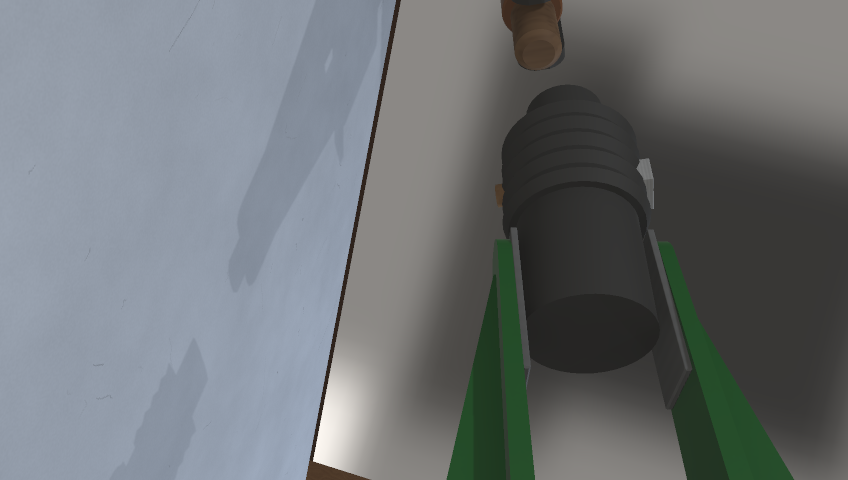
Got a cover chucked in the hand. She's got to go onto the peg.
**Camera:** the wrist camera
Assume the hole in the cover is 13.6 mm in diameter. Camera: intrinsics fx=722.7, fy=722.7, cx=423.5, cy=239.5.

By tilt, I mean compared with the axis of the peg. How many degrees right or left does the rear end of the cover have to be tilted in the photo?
2.3° right.
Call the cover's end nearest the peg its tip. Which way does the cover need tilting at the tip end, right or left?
Left
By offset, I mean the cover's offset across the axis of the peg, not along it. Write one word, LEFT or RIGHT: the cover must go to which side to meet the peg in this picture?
LEFT
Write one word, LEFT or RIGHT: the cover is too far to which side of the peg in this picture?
RIGHT
